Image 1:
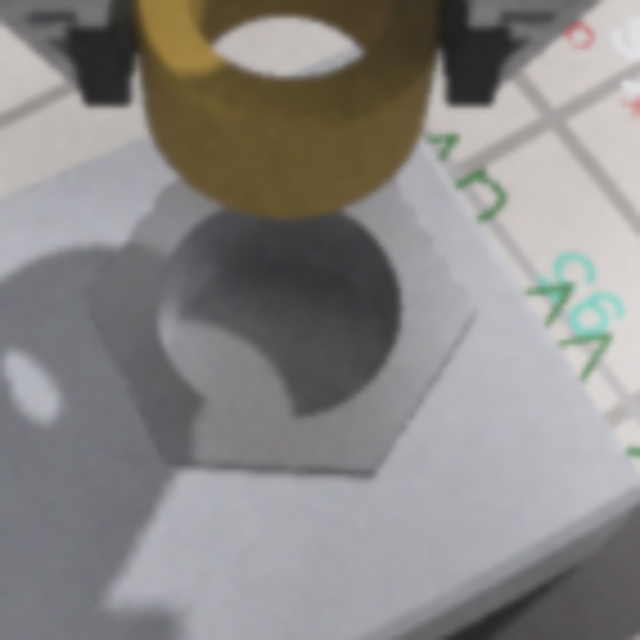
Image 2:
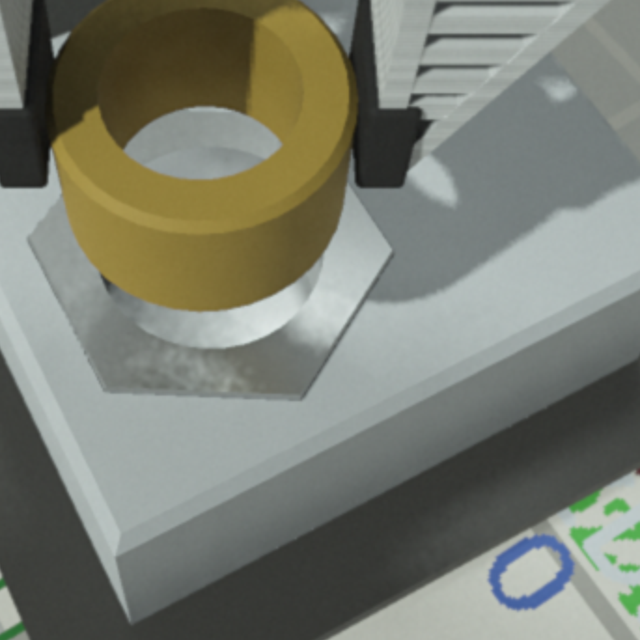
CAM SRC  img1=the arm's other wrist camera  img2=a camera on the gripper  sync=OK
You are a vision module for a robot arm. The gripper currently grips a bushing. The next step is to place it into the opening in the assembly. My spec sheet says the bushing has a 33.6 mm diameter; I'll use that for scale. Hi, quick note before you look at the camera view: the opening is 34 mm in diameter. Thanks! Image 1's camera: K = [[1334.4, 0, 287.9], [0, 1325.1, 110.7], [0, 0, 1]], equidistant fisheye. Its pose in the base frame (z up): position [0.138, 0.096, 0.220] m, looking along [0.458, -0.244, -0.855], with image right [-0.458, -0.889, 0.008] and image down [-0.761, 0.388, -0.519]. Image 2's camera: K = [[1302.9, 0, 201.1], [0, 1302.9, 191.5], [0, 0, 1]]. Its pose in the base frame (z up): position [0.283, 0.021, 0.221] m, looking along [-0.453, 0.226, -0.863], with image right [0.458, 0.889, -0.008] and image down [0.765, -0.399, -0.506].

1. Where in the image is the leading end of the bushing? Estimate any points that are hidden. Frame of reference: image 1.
(285, 92)
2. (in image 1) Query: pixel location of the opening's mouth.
(279, 303)
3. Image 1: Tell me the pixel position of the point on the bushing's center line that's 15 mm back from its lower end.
(288, 17)
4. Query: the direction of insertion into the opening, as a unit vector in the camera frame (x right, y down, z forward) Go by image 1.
[-0.01, 0.52, 0.85]
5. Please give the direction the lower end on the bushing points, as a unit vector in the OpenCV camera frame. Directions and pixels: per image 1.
[-0.02, 0.53, 0.85]
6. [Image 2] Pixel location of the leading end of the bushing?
(204, 183)
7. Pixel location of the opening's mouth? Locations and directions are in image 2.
(210, 243)
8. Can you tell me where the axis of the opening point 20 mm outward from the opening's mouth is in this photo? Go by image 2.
(209, 173)
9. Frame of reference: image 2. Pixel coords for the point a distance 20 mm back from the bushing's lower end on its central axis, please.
(200, 90)
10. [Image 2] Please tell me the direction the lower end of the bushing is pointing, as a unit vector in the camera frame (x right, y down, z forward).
[0.02, 0.49, 0.87]
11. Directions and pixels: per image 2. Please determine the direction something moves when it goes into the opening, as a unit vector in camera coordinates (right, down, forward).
[0.01, 0.51, 0.86]
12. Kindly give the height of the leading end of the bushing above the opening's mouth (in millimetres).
36.6 mm
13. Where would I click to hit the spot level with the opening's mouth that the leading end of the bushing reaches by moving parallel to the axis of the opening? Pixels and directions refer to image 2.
(205, 313)
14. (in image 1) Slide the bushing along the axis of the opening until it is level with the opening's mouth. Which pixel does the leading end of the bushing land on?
(284, 229)
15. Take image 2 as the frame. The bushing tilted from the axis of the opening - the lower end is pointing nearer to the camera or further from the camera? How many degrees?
Further, 1 degree
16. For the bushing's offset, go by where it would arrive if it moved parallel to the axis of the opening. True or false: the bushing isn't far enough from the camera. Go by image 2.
True
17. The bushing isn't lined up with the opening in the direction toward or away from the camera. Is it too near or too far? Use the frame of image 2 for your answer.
Too near
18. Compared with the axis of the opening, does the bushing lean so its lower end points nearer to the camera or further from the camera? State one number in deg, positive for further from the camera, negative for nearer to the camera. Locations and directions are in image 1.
-1
